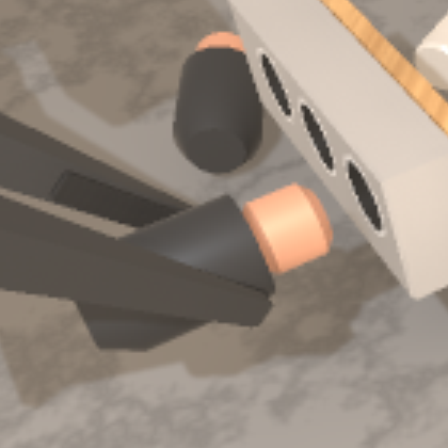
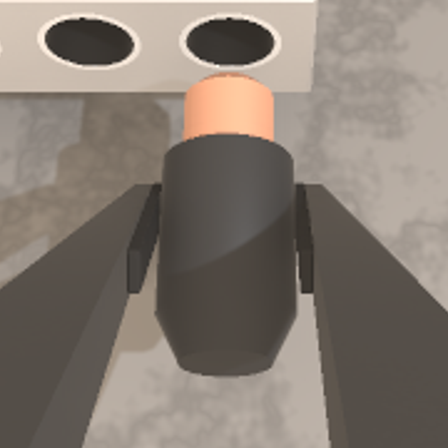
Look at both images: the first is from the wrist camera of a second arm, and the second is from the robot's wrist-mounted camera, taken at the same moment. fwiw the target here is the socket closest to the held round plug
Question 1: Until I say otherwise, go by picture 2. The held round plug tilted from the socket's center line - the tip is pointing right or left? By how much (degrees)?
0°
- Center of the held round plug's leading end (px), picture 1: (320, 214)
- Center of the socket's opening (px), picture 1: (364, 196)
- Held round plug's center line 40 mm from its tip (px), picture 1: (112, 303)
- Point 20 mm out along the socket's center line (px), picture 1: (266, 237)
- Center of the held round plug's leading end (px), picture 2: (229, 88)
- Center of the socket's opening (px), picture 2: (230, 42)
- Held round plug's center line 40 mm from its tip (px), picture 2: (226, 326)
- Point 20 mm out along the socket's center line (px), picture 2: (228, 147)
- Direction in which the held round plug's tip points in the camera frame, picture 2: [-0.01, -0.84, 0.54]
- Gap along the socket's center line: 9.0 mm
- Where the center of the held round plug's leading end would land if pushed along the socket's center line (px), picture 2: (230, 42)
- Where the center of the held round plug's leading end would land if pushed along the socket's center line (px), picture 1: (364, 195)
